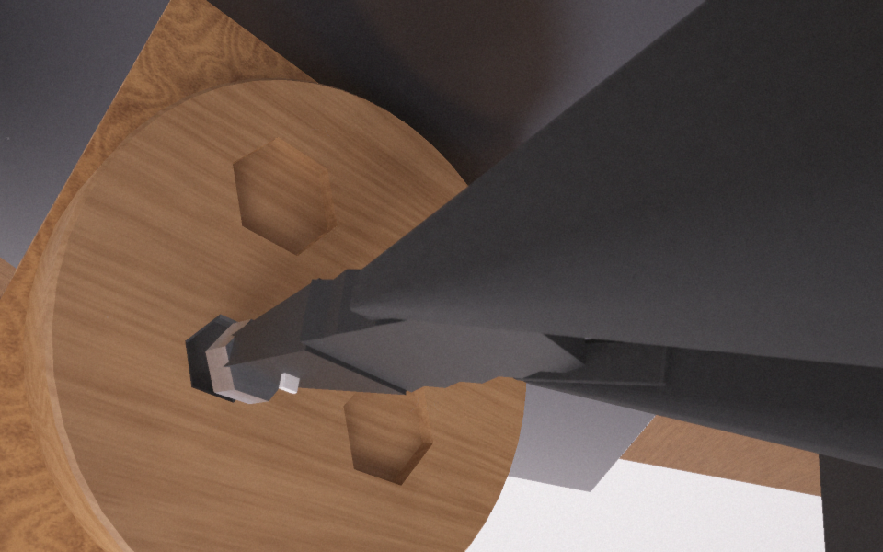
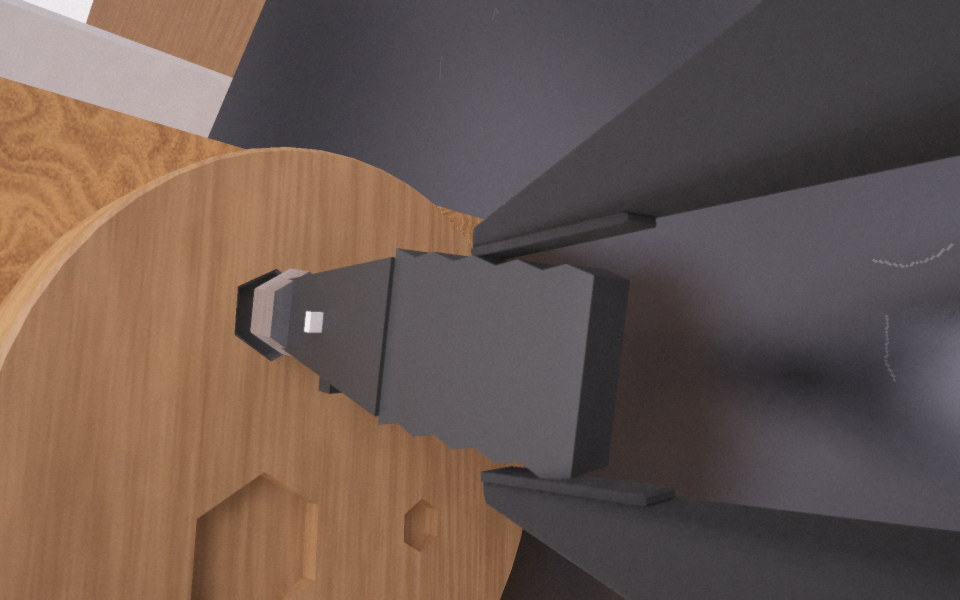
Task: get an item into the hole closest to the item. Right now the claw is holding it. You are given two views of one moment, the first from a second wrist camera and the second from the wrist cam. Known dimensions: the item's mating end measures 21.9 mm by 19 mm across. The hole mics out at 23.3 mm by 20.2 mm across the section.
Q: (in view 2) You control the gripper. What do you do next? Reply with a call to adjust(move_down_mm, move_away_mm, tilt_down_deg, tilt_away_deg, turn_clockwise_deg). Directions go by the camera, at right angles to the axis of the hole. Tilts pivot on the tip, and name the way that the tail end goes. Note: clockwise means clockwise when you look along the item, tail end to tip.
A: adjust(0.7, 2.9, -12, -3, 5)
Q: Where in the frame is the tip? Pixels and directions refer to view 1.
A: (238, 364)
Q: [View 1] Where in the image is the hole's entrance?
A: (226, 358)
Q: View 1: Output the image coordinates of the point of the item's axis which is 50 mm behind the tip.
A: (378, 336)
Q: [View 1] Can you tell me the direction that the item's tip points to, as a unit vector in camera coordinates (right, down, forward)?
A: [-0.81, 0.20, 0.56]
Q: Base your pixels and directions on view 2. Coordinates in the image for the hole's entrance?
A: (274, 314)
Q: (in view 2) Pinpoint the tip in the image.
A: (283, 310)
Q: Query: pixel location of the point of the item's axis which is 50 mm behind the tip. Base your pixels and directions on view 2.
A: (425, 339)
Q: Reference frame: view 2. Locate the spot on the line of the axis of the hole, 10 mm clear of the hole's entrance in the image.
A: (294, 311)
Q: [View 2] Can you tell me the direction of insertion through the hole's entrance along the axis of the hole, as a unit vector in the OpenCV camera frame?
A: [-0.73, 0.09, 0.68]
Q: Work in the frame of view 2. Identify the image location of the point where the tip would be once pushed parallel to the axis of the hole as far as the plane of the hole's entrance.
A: (264, 313)
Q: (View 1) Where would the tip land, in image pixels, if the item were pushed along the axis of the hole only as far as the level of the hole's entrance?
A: (223, 367)
